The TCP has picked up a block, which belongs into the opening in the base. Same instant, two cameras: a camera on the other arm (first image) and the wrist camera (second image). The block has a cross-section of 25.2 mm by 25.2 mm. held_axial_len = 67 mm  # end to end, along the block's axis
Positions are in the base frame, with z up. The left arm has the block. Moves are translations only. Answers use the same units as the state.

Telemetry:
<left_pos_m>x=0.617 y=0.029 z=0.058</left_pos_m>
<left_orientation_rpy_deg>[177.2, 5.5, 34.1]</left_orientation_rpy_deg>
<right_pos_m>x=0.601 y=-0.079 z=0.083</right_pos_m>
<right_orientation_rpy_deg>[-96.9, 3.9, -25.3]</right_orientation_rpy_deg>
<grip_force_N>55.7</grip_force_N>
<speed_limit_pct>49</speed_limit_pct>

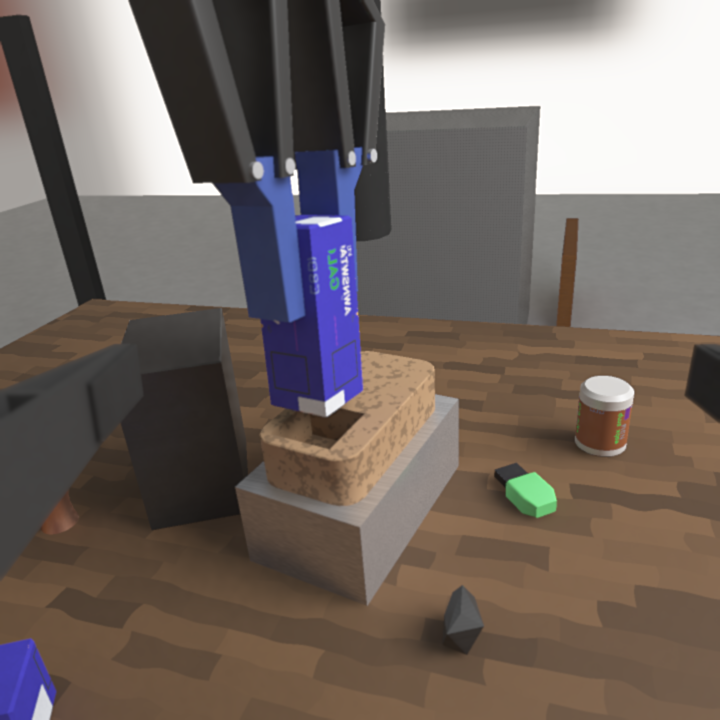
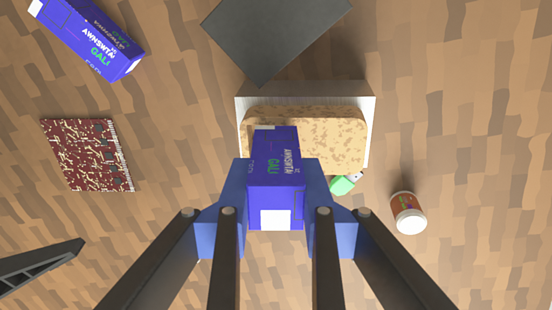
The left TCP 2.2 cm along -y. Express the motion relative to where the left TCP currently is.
x=0.000 y=-0.022 z=0.000
